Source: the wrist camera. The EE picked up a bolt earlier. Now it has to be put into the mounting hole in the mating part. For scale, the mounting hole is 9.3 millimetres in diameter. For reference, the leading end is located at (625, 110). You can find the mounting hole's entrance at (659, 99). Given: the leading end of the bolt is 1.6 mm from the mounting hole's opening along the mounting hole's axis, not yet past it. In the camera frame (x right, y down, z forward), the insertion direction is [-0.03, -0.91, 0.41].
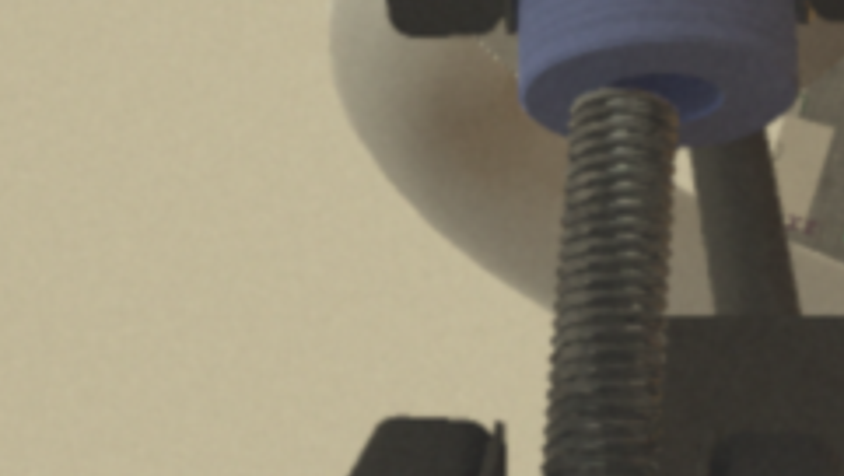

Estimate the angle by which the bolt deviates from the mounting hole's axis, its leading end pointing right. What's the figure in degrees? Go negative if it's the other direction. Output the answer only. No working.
5

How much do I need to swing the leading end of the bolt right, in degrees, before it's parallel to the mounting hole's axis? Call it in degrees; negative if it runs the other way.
-5

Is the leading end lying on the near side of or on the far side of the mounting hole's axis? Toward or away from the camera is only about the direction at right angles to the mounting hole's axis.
near side

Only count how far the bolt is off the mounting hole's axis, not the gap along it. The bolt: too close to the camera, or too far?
Too close

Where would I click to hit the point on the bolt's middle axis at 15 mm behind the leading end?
(611, 305)

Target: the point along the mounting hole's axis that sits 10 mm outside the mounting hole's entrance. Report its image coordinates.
(663, 228)

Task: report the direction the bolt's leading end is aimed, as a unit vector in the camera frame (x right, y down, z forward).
[0.06, -0.89, 0.45]

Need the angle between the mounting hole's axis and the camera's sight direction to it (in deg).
66

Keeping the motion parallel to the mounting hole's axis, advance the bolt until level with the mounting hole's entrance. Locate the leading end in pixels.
(624, 89)
